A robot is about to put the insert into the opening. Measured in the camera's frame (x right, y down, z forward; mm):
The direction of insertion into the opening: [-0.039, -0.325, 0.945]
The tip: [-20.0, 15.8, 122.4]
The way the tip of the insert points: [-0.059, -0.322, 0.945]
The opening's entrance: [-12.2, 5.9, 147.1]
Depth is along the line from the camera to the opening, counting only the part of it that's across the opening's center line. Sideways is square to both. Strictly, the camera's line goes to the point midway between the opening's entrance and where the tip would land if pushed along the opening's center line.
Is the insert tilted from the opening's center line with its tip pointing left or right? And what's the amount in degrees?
left, 1°
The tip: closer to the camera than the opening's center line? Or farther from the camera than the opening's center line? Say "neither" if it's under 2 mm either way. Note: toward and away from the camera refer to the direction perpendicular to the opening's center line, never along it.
farther
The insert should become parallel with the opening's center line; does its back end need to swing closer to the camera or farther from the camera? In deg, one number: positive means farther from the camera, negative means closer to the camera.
0
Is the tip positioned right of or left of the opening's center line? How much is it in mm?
left, 8 mm
